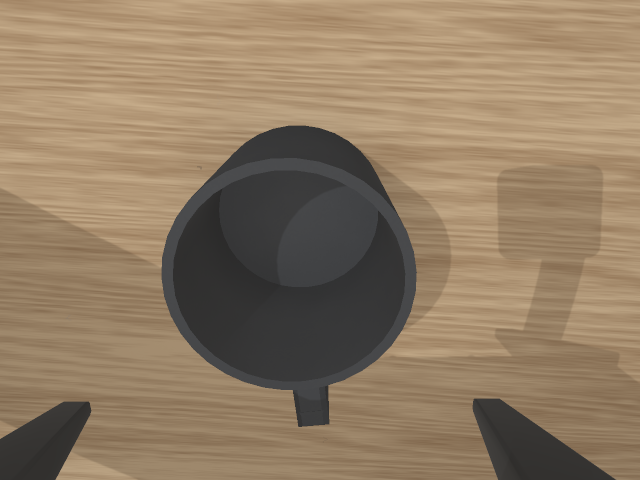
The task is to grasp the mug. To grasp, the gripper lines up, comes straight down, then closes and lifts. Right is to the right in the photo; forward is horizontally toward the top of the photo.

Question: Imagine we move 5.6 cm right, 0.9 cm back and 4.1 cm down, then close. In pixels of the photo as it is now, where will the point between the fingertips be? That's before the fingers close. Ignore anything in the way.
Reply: [443, 350]

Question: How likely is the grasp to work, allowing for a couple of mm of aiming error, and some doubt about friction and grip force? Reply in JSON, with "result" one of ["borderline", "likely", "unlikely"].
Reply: {"result": "unlikely"}
